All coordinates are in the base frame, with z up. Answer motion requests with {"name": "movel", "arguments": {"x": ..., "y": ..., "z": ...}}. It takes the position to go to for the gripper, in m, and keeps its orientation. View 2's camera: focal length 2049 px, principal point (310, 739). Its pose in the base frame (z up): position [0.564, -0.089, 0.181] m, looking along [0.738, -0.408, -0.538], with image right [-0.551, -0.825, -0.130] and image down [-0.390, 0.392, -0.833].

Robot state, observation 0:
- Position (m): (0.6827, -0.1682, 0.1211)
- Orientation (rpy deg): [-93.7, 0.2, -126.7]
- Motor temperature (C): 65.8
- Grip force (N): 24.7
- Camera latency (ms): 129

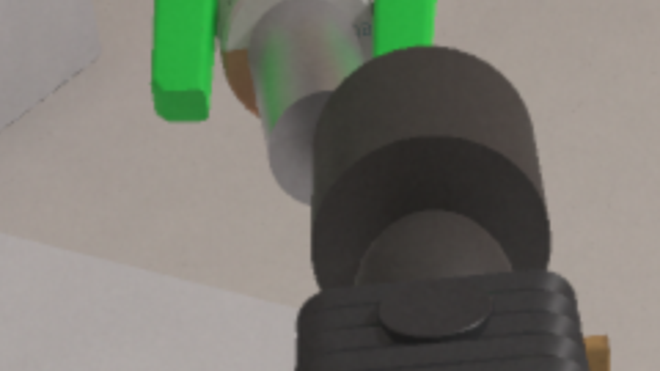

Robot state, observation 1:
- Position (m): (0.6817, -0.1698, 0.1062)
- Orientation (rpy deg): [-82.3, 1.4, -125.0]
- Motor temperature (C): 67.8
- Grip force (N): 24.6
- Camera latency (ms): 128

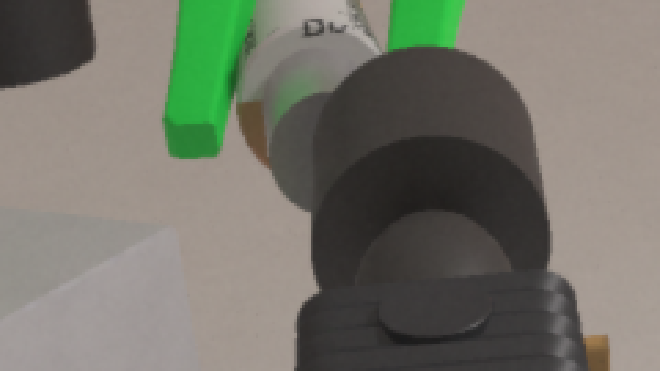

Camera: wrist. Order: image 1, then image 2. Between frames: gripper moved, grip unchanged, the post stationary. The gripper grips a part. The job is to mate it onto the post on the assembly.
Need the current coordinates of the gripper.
(0.6817, -0.1698, 0.1062)

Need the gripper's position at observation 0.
(0.6827, -0.1682, 0.1211)

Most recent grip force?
24.6 N
